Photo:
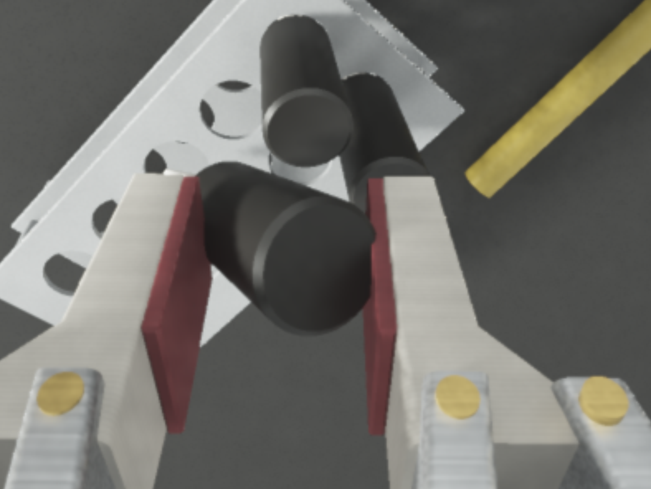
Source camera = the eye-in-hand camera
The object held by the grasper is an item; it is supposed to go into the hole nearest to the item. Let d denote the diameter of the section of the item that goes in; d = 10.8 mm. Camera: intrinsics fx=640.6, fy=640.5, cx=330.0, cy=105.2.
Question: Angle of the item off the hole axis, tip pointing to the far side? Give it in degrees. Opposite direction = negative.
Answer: +29
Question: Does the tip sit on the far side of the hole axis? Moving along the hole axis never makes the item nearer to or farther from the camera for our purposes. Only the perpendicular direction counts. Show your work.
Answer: Tip at [168, 173], hole at [176, 169]
Gap along the axis ≈ 8.9 mm
Pushed straight in, it lands at [172, 155]
Its miss has a component of 13.2 px to the near side
Scale that way ≈ 3.01 px/mm
Offset = 13.2 / 3.01 = 4.4 mm
Final answer: No
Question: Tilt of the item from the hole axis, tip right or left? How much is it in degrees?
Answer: 13° left
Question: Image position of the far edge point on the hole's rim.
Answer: [171, 195]
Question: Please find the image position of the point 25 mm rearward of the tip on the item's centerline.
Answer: [191, 186]
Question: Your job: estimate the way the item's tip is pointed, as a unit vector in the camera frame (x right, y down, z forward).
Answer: [-0.44, -0.03, 0.90]
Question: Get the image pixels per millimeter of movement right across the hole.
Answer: 3.6
